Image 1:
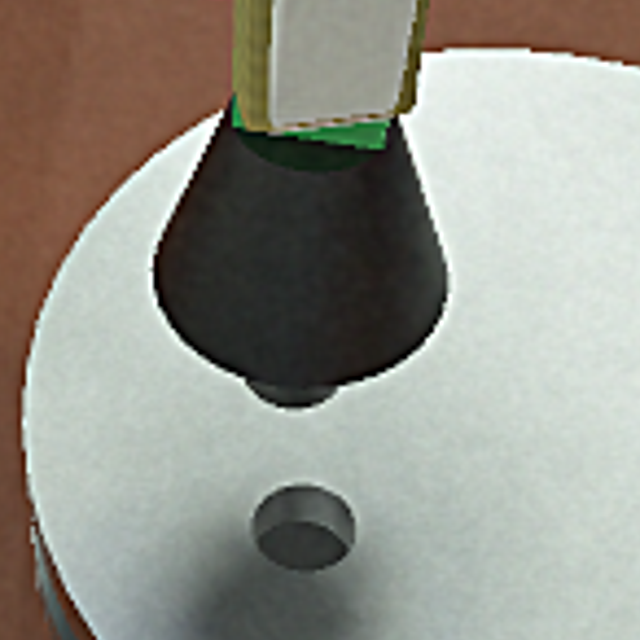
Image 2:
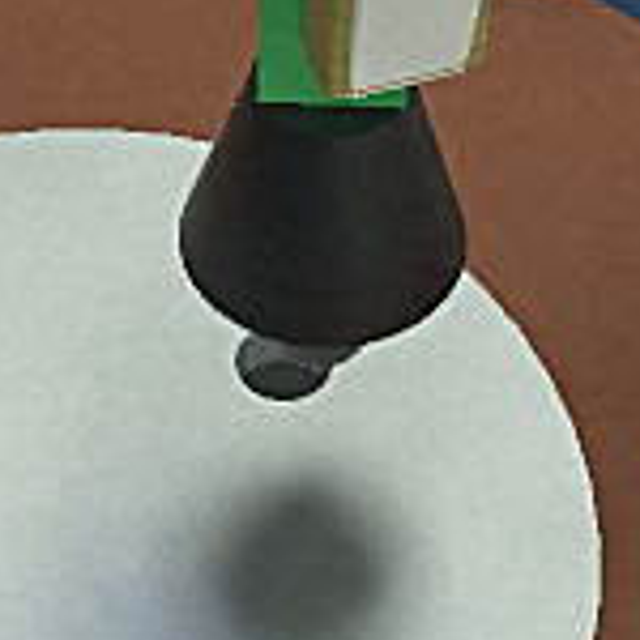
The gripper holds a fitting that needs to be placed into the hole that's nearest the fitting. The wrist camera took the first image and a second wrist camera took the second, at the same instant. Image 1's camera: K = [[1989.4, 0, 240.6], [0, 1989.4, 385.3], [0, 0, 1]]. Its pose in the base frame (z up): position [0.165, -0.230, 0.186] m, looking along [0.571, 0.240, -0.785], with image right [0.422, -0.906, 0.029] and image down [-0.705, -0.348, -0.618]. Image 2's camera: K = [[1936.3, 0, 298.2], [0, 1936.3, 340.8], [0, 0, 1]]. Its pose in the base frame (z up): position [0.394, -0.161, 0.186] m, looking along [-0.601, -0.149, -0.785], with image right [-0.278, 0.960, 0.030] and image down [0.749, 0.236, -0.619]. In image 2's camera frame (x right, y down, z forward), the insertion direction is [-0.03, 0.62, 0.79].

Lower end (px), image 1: (293, 370)
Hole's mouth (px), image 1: (304, 527)
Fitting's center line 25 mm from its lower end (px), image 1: (307, 189)
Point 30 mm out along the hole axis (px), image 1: (322, 335)
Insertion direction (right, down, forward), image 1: [-0.03, 0.62, 0.79]
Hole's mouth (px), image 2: (284, 361)
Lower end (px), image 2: (317, 329)
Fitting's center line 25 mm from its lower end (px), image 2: (327, 154)
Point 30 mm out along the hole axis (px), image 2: (291, 169)
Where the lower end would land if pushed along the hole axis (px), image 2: (311, 419)
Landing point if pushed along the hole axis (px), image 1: (285, 462)
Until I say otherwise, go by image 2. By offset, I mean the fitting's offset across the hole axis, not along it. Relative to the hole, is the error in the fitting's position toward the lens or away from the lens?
Toward the lens
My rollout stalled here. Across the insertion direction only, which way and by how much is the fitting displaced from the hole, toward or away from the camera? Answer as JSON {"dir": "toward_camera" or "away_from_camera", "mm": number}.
{"dir": "toward_camera", "mm": 7.5}
